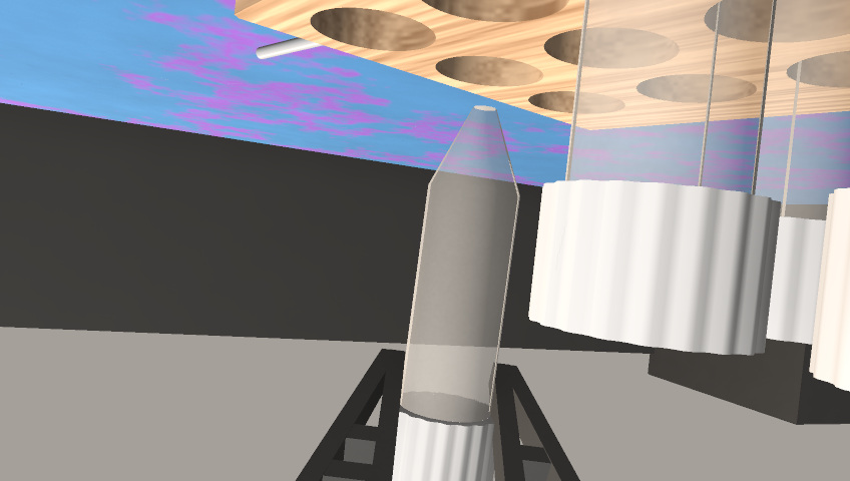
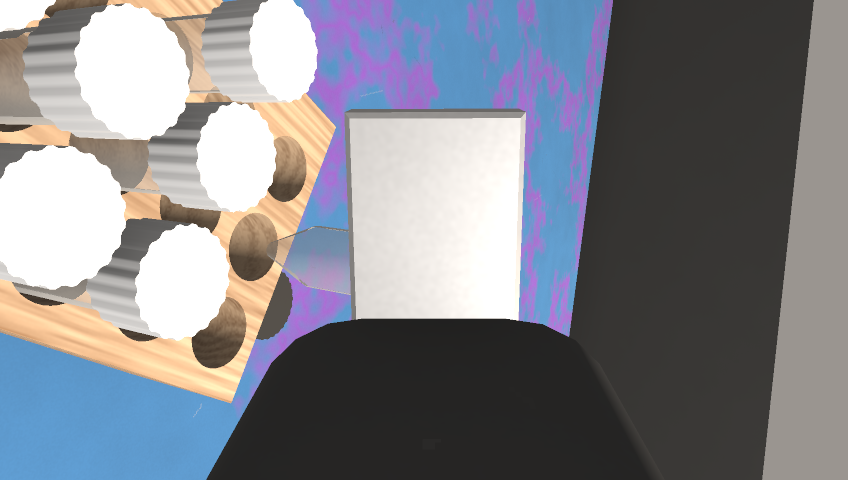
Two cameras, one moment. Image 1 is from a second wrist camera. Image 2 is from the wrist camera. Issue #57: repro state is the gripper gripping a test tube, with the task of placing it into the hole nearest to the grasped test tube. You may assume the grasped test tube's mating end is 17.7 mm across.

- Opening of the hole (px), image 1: [489, 72]
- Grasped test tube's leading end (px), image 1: [485, 108]
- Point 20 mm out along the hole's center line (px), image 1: [477, 176]
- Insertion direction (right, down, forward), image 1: [0.11, -0.99, 0.00]
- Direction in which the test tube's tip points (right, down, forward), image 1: [0.13, -0.99, -0.01]
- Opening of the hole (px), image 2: [254, 247]
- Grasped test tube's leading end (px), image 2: [271, 249]
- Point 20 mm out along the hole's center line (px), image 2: [307, 254]
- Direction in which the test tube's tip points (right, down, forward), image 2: [-0.88, -0.12, 0.45]
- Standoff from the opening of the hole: 7.0 mm
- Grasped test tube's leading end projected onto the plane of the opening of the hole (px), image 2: [253, 247]
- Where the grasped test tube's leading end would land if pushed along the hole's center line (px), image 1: [489, 72]

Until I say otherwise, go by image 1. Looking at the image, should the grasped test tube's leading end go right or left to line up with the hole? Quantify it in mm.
0.0 mm

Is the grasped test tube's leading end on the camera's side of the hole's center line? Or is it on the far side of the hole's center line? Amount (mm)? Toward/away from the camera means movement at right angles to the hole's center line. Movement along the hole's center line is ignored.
Camera's side, 0.3 mm

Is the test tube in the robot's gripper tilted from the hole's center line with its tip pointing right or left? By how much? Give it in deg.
Right, 1°

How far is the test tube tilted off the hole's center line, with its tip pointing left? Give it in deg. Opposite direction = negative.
-1
